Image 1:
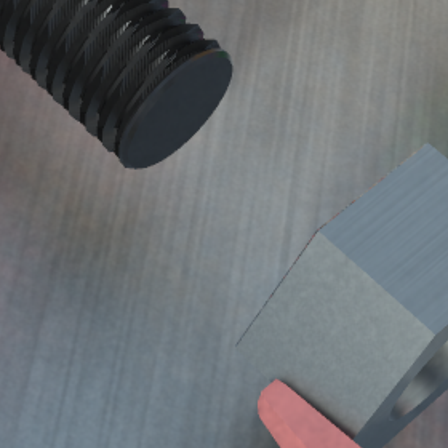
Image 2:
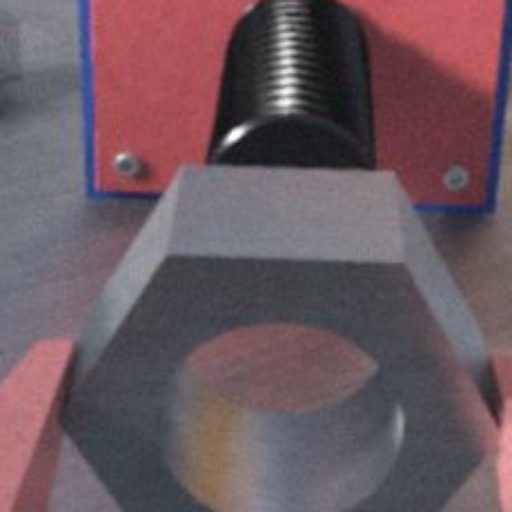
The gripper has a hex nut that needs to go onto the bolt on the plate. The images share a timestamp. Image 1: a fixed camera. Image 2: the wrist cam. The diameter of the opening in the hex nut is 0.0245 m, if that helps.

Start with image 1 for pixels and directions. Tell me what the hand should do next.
It's lined up and straight, so push it straight on.
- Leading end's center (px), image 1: [341, 258]
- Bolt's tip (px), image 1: [180, 113]
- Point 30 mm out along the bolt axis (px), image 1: [326, 245]
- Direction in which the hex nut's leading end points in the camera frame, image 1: [-0.65, -0.64, 0.41]
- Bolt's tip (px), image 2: [289, 196]
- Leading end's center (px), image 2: [283, 323]
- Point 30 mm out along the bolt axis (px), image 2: [283, 310]
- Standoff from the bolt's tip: 33 mm
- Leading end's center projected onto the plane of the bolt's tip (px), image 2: [290, 196]
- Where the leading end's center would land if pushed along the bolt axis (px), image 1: [180, 113]
